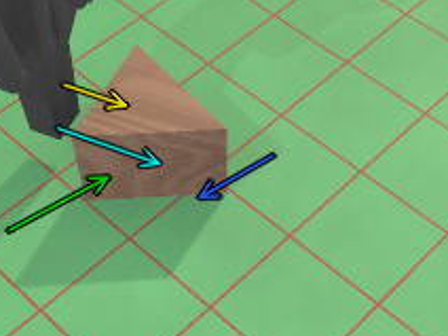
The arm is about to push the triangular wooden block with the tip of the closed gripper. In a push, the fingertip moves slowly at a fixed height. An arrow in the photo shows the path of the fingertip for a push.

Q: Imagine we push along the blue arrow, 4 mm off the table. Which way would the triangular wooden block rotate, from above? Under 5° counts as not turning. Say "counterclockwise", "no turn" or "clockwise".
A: clockwise
